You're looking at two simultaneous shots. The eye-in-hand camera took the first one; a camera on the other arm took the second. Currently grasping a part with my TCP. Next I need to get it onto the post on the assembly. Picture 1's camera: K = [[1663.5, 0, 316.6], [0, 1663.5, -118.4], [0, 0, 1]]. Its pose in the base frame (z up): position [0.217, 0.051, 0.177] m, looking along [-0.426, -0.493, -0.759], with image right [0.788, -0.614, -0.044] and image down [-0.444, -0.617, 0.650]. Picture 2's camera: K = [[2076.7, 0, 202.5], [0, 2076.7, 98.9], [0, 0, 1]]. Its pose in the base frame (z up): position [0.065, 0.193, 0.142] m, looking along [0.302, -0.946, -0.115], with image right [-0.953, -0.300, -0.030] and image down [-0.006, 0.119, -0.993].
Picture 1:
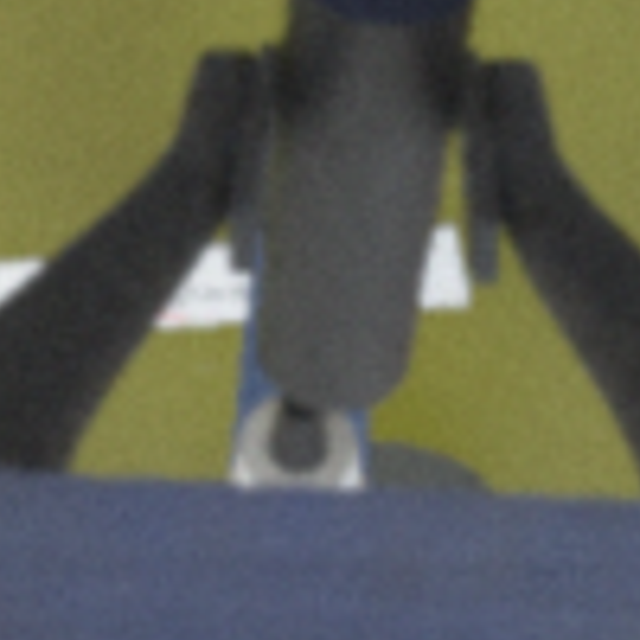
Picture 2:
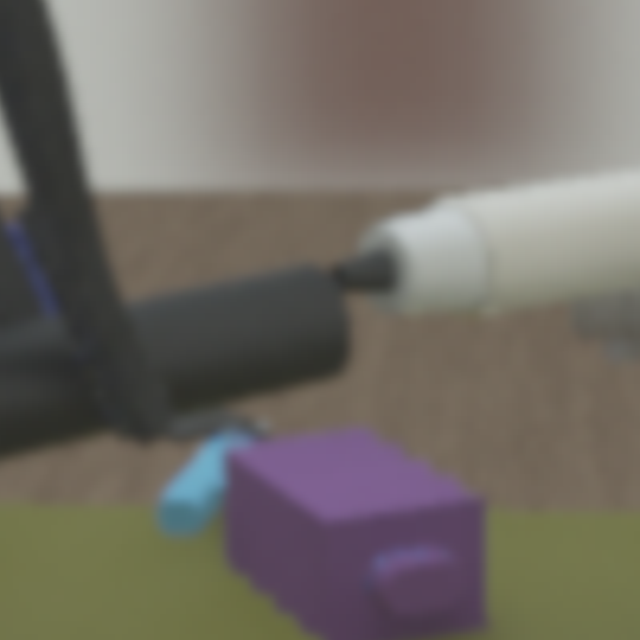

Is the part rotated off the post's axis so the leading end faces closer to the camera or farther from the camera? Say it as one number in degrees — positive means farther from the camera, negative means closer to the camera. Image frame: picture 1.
-3.2

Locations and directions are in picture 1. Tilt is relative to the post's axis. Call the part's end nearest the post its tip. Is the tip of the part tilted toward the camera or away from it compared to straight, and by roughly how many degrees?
Toward the camera, 3.2°

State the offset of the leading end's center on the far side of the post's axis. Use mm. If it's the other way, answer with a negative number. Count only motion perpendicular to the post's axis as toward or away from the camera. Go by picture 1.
5.9

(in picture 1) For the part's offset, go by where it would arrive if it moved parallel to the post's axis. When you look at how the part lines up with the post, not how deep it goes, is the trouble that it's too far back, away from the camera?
Yes

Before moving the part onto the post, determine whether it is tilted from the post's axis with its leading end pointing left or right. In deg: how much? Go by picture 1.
2.5° left

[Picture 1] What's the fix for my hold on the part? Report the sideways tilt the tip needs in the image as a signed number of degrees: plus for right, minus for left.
2.5°

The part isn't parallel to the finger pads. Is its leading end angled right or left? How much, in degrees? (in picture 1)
4.3° left

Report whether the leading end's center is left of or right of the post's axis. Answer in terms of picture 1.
Right

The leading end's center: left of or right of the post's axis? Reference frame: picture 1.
Right
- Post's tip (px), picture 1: [300, 403]
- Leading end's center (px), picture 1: [332, 347]
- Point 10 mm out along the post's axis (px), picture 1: [303, 342]
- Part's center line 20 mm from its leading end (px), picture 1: [351, 209]
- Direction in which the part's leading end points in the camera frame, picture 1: [-0.08, 0.79, 0.61]
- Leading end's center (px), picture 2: [320, 320]
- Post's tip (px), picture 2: [337, 278]
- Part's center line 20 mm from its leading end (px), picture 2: [183, 352]
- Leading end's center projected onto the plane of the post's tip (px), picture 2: [324, 320]
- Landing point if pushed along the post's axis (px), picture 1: [332, 351]

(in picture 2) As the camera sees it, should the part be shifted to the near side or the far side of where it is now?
the near side

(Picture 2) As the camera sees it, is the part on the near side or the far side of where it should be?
the far side
